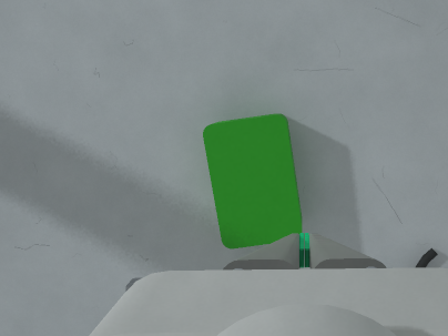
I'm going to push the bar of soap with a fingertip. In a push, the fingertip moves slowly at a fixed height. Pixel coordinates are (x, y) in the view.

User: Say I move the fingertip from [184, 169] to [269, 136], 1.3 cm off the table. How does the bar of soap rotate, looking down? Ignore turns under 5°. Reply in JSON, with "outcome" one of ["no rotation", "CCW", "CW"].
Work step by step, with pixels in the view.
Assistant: In the view, it goes mostly right.
The center of mass is at [255, 180].
The push's line passes above the center of mass.
Pushing right, above the center of mass, turns it clockwise.
Answer: {"outcome": "CW"}
